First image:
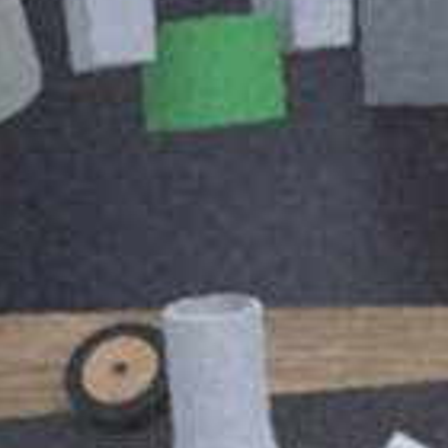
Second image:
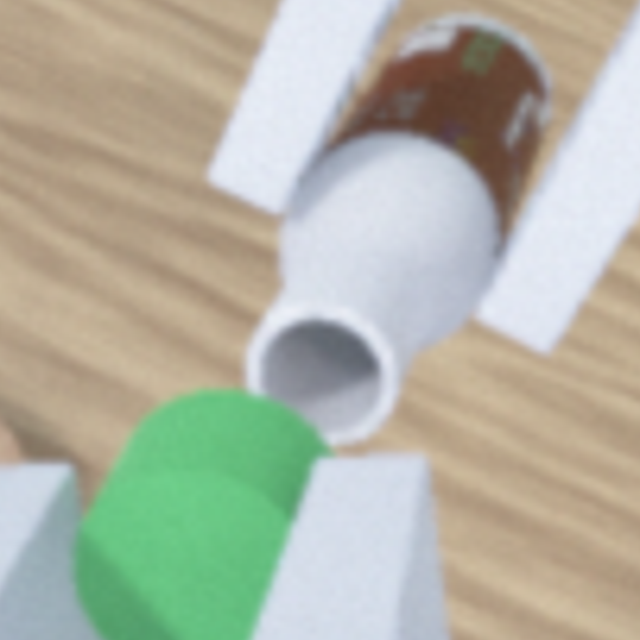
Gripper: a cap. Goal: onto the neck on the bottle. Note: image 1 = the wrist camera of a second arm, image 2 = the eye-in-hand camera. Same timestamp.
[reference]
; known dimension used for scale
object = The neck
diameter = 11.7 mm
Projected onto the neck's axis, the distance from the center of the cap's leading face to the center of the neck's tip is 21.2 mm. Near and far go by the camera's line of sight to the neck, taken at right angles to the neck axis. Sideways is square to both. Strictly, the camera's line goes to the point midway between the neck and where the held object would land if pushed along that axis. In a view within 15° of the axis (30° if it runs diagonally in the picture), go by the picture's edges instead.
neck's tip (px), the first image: (212, 306)
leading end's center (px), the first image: (215, 124)
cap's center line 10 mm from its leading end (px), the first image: (209, 37)
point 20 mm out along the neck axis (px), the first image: (202, 136)
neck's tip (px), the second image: (320, 377)
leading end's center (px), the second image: (233, 494)
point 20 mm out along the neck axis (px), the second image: (260, 495)
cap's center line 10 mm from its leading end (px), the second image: (201, 569)
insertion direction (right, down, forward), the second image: [0.01, -0.40, 0.92]
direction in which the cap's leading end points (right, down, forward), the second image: [-0.02, -0.42, 0.91]
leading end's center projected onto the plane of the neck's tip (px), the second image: (300, 368)
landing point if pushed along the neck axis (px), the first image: (225, 305)
